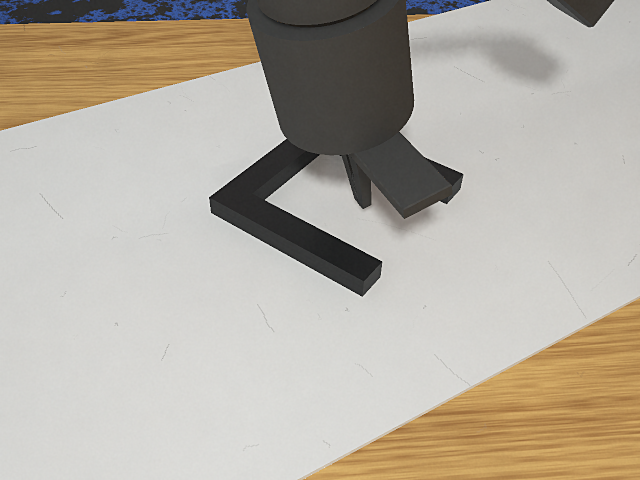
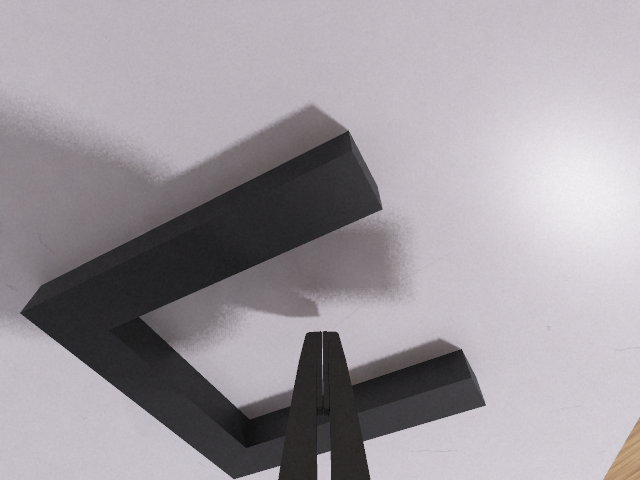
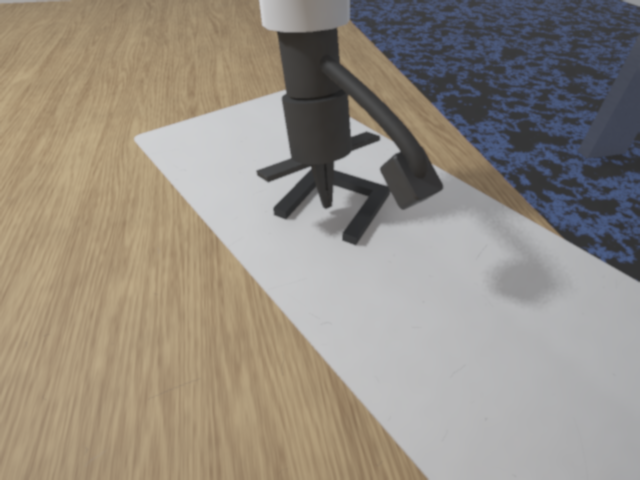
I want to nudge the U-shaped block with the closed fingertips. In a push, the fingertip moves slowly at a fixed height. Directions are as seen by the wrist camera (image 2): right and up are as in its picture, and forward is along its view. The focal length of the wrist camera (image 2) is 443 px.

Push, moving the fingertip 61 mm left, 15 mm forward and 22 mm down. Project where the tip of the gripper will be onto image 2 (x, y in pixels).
(127, 396)

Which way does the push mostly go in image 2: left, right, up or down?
left

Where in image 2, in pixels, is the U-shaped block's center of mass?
(247, 359)

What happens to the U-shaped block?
It slides along with almost no turn.

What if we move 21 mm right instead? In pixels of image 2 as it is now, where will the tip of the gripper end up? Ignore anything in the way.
(397, 335)

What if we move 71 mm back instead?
(325, 464)
